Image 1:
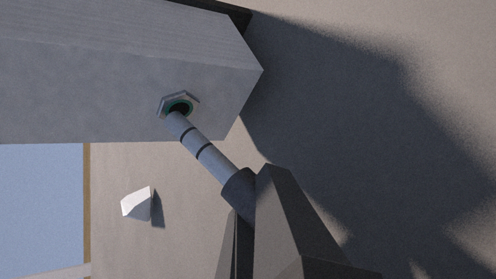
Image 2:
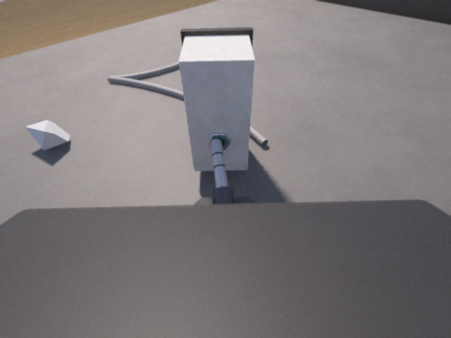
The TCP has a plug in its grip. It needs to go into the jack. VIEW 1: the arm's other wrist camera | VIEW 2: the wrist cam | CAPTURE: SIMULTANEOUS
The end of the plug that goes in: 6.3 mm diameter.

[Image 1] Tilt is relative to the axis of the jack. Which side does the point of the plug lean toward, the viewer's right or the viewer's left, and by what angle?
The viewer's left, 20.3°
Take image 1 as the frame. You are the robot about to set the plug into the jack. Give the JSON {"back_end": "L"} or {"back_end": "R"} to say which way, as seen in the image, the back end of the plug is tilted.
{"back_end": "R"}
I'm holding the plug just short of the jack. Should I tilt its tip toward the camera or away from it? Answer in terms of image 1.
Away from the camera.
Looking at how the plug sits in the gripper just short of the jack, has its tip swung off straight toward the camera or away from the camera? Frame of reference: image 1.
Its tip has swung 4.7° toward the camera.
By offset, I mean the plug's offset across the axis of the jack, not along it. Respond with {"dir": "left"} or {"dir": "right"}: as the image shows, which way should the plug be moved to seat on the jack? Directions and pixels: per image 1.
{"dir": "right"}
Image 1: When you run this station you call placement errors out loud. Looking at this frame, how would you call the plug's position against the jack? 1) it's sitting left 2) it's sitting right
1
